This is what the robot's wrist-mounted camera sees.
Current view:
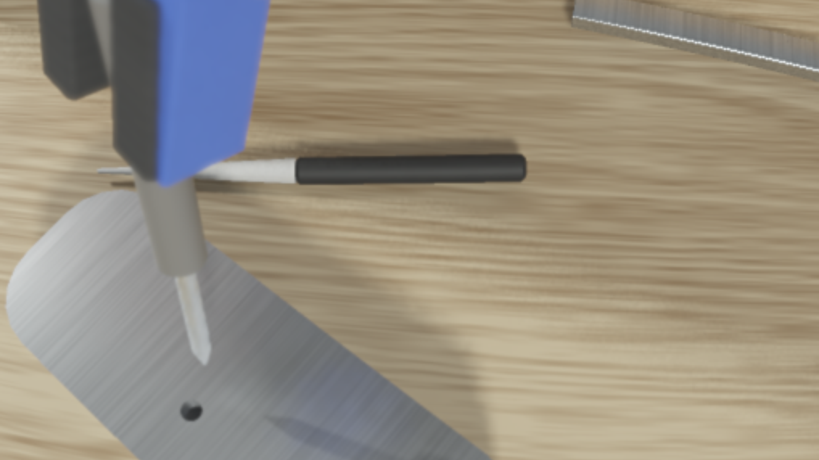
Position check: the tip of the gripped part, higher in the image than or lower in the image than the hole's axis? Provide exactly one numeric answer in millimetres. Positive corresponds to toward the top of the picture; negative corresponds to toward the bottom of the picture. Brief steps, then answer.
Tip at (205, 364), hole at (191, 410)
Gap along the axis ≈ 10.0 mm
Pushed straight in, it lands at (215, 378)
Its miss has a component of 29.7 px toward the top of the picture
Scale that way ≈ 5.05 px/mm
Offset = 29.7 / 5.05 = 5.9 mm
So: 5.9
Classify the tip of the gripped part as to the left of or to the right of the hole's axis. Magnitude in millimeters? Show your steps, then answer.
Tip at (205, 364), hole at (191, 410)
Gap along the axis ≈ 10.0 mm
Pushed straight in, it lands at (215, 378)
Its miss has a component of 25.5 px to the right
Scale that way ≈ 5.24 px/mm
Offset = 25.5 / 5.24 = 4.9 mm
So: 4.9 mm right
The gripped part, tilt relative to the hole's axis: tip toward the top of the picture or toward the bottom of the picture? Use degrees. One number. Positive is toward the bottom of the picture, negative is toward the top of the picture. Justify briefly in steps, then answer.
Tip at (205, 364)
30 mm back along its center line: (180, 253)
If it were straight, that would be at (163, 307)
The difference has a component of 55.9 px toward the top of the picture
At about 6.12 px/mm, that's 55.9 / 6.12 = 9.1 mm
Its tail end leans asin(9.1 / 30) = 18° that way, so its tip points toward the bottom of the picture
So: 18
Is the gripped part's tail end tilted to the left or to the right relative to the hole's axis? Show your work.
Tip at (205, 364)
30 mm back along its center line: (180, 253)
If it were straight, that would be at (163, 307)
The difference has a component of 15.4 px to the right
At about 6.53 px/mm, that's 15.4 / 6.53 = 2.4 mm
Its tail end leans asin(2.4 / 30) = 5° that way, so its tip points to the left
So: right
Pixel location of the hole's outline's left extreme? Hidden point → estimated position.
(180, 411)
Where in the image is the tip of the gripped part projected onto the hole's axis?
(179, 397)
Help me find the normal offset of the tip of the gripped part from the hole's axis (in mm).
7.6
